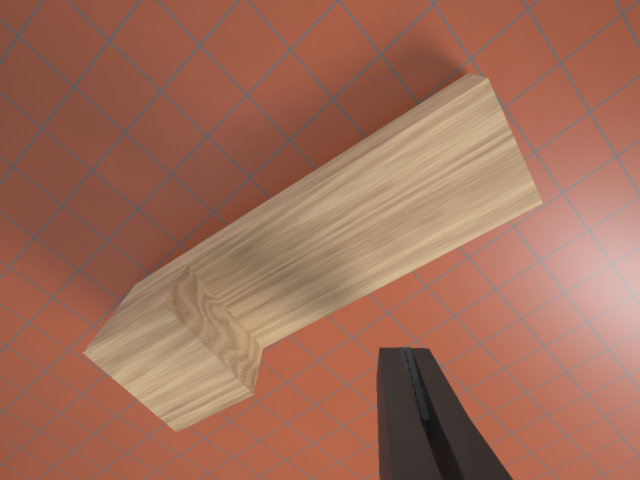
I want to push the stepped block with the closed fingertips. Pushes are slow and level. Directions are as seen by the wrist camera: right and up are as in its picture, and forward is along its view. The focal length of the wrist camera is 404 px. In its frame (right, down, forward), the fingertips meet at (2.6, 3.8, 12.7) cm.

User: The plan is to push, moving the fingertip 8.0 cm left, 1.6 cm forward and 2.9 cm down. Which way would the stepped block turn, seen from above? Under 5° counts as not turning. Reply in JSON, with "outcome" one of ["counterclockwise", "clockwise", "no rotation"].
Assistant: {"outcome": "no rotation"}

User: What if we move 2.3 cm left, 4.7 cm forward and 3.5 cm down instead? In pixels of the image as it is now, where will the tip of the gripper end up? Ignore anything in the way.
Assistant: (327, 409)

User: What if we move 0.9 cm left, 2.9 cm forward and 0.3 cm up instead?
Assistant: (364, 331)

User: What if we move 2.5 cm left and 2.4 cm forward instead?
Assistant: (321, 342)

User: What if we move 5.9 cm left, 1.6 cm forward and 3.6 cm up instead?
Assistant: (227, 247)
